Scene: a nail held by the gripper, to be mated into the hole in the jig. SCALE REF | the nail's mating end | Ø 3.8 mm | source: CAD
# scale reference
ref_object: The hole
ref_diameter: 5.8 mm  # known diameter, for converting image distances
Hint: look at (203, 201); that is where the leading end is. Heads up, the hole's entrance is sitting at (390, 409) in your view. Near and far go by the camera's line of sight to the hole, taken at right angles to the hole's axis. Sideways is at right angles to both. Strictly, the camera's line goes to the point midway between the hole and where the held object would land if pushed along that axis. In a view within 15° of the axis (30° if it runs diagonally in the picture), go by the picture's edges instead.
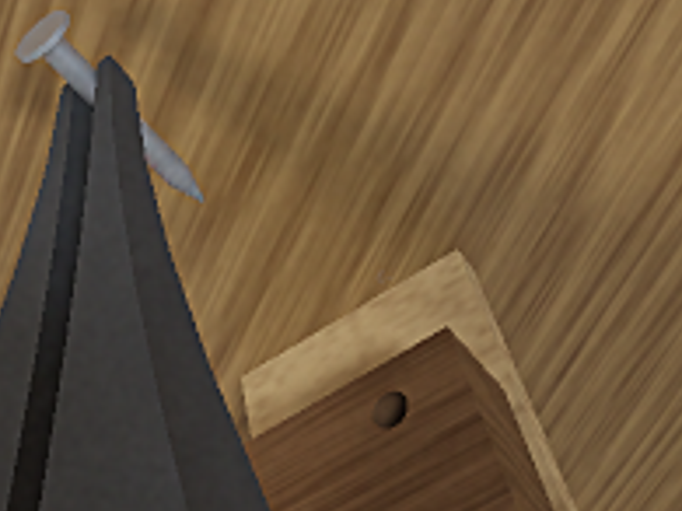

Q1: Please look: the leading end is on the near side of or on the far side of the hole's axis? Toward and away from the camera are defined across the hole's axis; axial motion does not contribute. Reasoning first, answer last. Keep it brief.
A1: Leading end at (203, 201), hole at (390, 409)
Gap along the axis ≈ 35.2 mm
Pushed straight in, it lands at (337, 338)
Its miss has a component of 86.9 px to the far side
Scale that way ≈ 5.07 px/mm
Offset = 86.9 / 5.07 = 17.1 mm
Answer: Far side
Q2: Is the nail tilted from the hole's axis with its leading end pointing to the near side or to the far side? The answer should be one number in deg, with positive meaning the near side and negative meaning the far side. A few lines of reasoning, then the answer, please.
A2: If it were straight, the nail would be seen about 56° from end-on
It's seen about 61° from end-on
Its tail end leans 61 - 56 = 5° to the far side, so its leading end points to the near side
Answer: 5
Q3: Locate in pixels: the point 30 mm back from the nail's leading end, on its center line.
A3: (60, 54)
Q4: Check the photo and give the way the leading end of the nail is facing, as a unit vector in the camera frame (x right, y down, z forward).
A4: [0.62, 0.70, 0.36]
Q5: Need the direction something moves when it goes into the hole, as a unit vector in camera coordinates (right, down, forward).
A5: [0.58, 0.68, 0.46]
